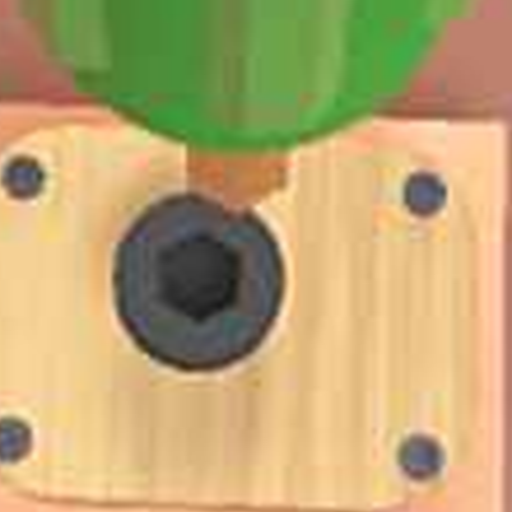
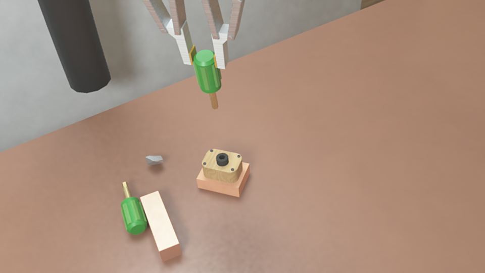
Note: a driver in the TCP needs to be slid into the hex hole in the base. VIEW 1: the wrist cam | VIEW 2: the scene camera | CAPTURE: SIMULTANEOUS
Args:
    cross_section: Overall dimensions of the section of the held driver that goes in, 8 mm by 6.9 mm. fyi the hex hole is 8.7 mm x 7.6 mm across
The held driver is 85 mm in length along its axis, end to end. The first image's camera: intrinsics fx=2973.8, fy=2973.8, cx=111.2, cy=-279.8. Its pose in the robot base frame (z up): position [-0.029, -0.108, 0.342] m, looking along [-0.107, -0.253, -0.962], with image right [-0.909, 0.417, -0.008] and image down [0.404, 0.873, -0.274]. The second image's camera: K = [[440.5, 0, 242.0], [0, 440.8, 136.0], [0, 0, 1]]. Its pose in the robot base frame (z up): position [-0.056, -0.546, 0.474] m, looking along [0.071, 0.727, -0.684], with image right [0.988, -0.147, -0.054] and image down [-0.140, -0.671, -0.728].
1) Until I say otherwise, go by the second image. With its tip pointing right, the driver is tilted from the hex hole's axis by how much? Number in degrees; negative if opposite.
3

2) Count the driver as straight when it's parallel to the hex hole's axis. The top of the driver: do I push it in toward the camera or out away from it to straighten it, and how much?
Out away from the camera, 10 degrees

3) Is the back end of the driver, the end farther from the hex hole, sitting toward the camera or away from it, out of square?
Toward the camera

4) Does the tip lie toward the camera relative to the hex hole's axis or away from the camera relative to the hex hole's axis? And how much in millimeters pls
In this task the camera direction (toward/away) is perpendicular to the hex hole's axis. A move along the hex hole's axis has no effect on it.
Away, 0.3 mm
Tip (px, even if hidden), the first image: (236, 160)
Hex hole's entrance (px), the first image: (199, 277)
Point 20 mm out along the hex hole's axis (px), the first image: (203, 256)
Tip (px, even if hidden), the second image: (215, 107)
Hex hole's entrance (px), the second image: (222, 157)
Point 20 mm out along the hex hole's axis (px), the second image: (220, 146)
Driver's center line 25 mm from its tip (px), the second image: (212, 93)
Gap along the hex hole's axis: 86.1 mm
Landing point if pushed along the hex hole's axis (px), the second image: (221, 156)
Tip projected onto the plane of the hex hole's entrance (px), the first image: (208, 277)

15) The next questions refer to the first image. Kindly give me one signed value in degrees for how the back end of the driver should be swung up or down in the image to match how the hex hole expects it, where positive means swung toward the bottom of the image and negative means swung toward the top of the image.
+11°

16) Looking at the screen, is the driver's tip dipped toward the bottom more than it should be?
Yes

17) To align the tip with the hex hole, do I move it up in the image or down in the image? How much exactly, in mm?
0.0 mm
